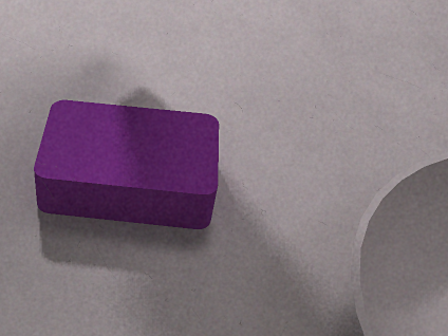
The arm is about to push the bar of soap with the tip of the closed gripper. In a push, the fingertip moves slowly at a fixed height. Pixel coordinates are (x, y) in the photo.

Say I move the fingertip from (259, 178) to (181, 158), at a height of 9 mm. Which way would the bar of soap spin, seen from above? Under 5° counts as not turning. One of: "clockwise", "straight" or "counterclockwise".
counterclockwise
